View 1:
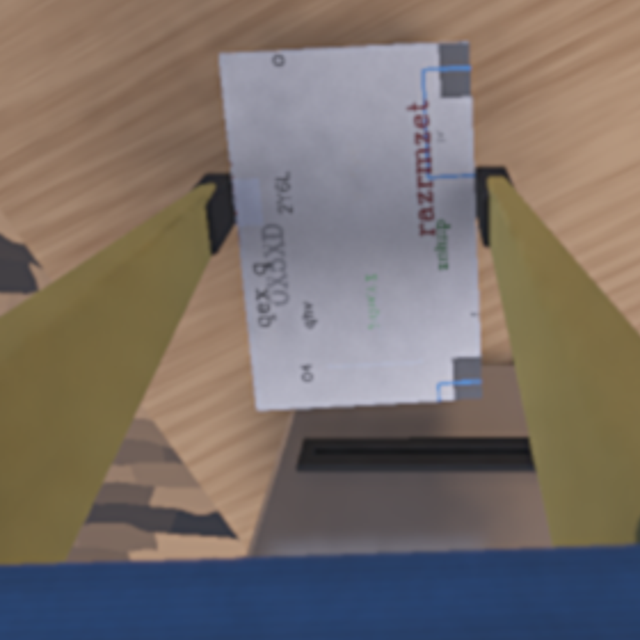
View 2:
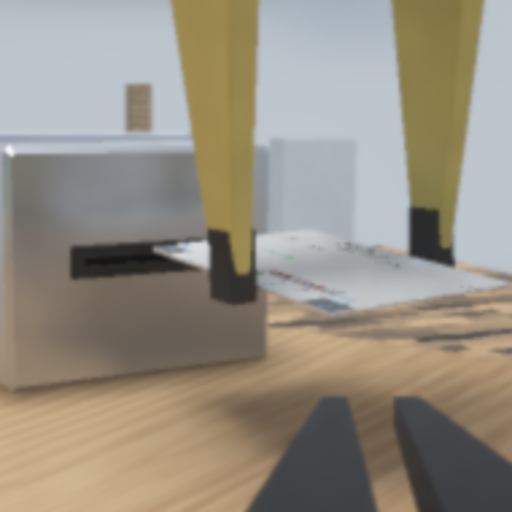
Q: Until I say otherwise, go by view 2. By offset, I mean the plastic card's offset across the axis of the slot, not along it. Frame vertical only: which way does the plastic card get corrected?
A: Toward the bottom
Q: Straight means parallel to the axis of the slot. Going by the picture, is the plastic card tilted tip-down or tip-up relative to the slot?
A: tip-up
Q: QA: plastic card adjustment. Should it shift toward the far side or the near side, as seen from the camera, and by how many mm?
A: Near side, 9 mm
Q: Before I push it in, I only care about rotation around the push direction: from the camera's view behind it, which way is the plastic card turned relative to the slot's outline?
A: Counterclockwise
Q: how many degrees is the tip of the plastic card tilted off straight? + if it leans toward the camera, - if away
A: +2°
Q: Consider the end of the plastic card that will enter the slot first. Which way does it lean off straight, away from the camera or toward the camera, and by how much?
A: Toward the camera, 2°
